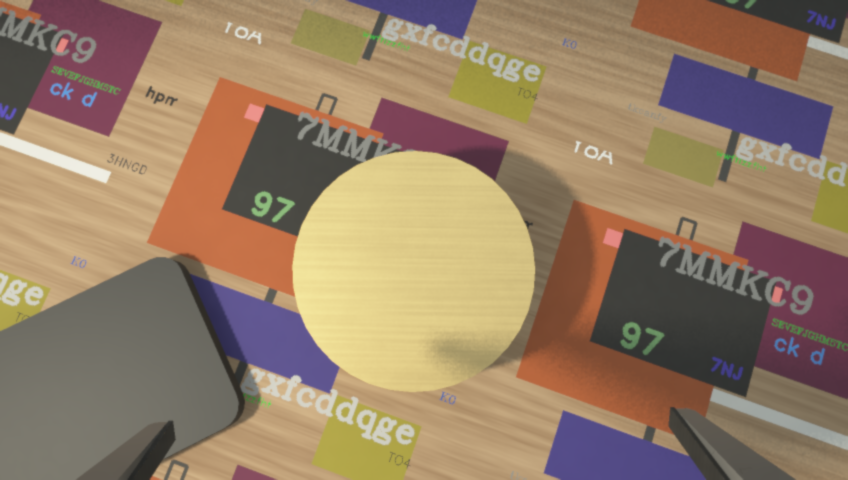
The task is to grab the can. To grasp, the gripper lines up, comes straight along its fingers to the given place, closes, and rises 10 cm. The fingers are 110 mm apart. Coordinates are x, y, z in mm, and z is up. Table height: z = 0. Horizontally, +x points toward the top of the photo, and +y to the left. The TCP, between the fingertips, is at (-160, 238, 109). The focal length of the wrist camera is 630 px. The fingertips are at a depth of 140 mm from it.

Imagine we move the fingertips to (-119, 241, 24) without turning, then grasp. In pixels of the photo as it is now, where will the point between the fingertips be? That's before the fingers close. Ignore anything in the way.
(413, 282)

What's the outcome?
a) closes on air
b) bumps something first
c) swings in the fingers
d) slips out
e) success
e
